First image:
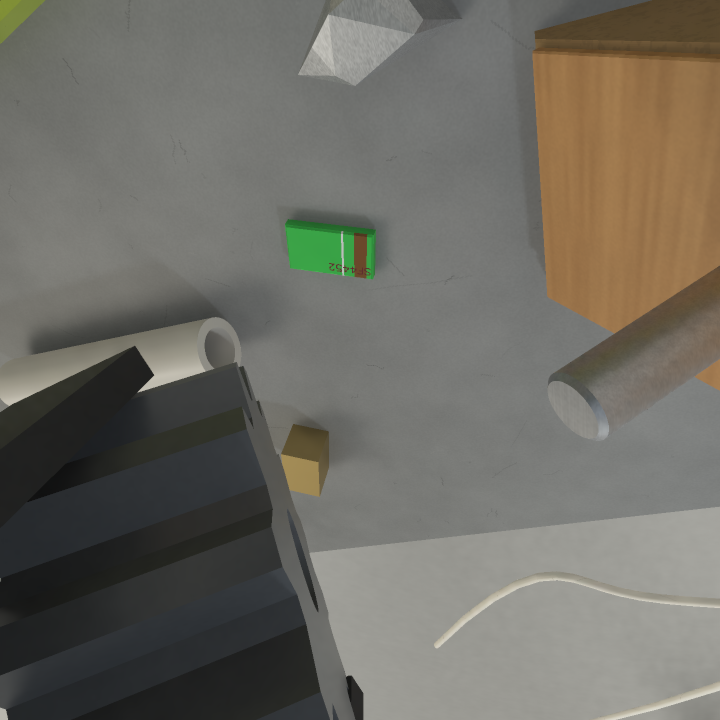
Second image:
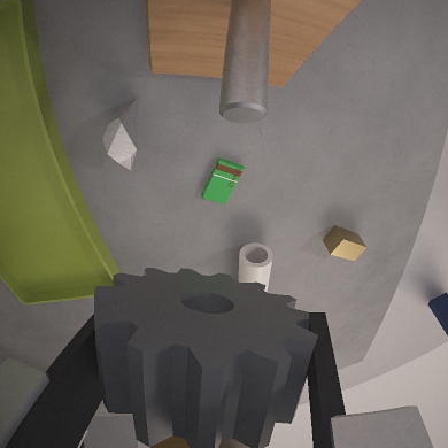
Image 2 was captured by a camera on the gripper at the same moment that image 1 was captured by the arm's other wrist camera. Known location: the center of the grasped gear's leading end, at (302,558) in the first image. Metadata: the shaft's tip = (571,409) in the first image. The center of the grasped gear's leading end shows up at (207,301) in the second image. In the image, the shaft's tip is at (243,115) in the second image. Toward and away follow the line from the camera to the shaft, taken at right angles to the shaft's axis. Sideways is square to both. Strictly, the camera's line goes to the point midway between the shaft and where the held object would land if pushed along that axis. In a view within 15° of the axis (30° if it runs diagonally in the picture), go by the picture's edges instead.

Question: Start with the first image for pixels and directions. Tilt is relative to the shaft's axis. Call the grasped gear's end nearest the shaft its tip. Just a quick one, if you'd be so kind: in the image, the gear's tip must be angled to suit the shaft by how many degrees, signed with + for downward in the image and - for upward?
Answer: -12°
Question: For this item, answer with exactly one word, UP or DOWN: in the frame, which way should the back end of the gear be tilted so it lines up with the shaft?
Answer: DOWN
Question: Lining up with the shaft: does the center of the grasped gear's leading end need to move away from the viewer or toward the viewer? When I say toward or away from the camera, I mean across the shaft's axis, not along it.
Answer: Away
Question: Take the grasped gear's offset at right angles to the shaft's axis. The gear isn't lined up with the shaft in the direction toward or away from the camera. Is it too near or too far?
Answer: Too near
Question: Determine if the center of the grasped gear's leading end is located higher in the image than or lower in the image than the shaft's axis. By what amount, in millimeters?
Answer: 3.2 mm higher
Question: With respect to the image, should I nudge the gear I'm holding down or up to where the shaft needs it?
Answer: down
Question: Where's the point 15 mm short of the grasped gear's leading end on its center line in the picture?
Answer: (178,606)
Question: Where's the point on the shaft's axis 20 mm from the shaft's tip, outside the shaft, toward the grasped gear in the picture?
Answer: (463,482)
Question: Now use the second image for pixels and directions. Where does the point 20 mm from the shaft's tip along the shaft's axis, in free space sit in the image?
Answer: (240,196)
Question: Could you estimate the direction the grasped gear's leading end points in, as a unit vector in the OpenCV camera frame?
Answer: [0.19, -0.98, -0.08]
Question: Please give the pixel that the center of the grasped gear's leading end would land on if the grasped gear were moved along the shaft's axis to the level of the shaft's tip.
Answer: (210,110)
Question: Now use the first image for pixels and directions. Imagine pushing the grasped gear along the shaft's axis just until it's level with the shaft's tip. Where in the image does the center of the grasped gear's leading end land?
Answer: (579,377)
